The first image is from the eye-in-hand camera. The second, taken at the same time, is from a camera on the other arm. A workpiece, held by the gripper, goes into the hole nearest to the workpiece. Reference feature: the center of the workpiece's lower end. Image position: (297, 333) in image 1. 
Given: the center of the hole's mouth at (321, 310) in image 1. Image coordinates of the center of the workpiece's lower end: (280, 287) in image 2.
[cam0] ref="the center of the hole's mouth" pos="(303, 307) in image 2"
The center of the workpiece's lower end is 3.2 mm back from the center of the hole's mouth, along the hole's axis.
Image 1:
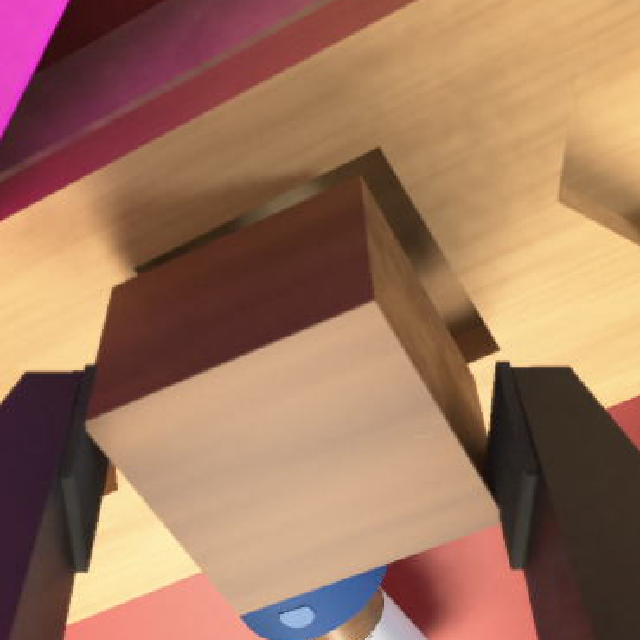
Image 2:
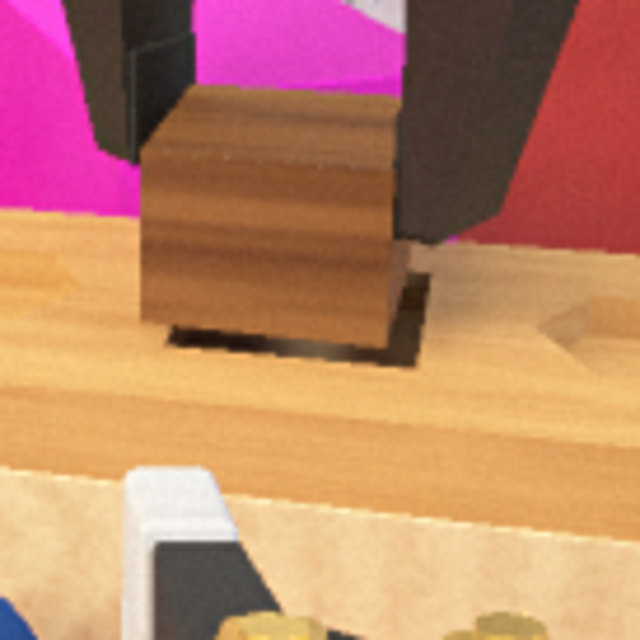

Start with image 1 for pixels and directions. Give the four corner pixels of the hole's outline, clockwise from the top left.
(132, 268), (379, 146), (501, 350), (272, 448)

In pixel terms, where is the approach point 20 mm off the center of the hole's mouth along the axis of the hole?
(325, 401)

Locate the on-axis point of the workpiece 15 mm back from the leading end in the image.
(298, 402)

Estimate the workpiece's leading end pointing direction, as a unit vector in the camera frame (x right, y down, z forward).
[0.01, -0.53, 0.85]

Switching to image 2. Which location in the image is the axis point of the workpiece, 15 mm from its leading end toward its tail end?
(283, 202)

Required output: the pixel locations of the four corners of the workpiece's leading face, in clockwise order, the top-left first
(191, 236), (411, 256), (385, 348), (139, 321)

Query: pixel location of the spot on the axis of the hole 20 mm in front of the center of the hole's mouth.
(307, 193)

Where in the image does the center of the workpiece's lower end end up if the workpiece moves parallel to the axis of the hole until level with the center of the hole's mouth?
(280, 305)

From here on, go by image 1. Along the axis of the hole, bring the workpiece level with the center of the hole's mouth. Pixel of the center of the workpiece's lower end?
(297, 320)

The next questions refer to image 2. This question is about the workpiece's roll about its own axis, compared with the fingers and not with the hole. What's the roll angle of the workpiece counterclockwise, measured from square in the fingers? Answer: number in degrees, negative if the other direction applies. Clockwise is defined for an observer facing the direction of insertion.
+27

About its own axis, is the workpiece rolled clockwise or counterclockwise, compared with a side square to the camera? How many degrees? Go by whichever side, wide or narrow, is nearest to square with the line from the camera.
9 deg clockwise

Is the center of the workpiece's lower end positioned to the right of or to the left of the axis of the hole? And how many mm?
3.8 mm left

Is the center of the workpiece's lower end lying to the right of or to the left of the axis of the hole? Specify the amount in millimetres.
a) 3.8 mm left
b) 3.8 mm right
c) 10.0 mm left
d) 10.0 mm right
a

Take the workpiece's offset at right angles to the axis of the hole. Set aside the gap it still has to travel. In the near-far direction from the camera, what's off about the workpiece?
It's too far from the camera.

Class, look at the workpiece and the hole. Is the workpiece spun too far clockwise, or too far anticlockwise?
clockwise
